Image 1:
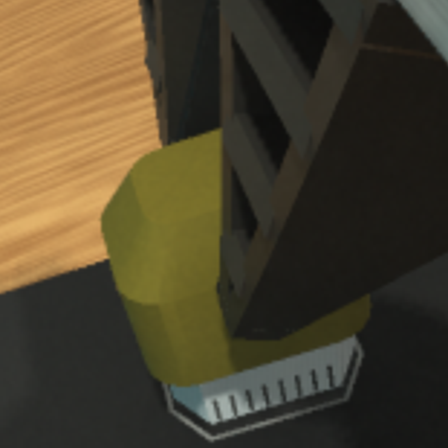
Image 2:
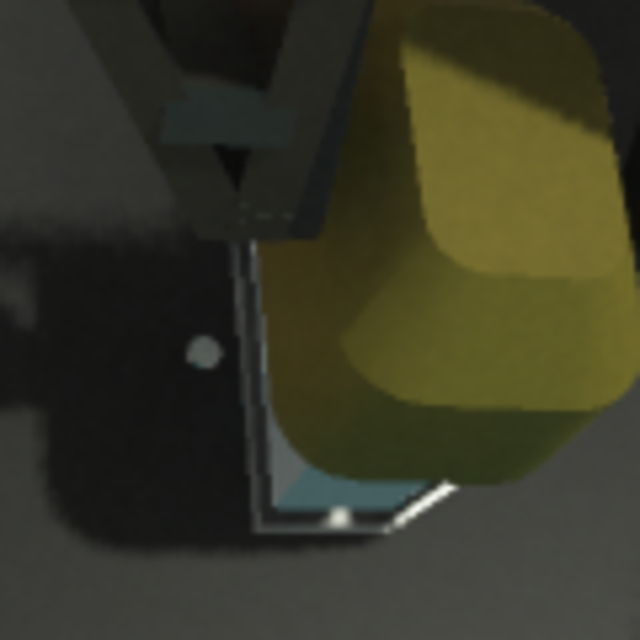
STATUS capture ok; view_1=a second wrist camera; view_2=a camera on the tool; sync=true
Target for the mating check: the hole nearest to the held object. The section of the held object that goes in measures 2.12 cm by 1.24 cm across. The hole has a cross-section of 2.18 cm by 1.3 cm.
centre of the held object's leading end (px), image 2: [355, 347]
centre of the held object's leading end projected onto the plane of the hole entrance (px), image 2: [347, 356]

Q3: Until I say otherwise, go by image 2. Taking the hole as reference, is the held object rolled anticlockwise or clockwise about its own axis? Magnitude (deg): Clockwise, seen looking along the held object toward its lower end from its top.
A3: 0 degrees
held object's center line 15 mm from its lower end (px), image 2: [432, 245]
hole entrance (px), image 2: [347, 358]
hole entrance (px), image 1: [263, 373]
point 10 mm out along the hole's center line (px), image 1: [249, 311]
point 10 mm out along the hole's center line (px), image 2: [394, 295]
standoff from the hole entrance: 1.6 mm
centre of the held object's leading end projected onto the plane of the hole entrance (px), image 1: [264, 373]
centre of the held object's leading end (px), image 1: [262, 363]

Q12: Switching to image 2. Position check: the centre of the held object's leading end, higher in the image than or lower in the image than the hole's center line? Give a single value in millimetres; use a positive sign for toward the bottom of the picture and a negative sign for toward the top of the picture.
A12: -0.1
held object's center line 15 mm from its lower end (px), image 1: [239, 267]
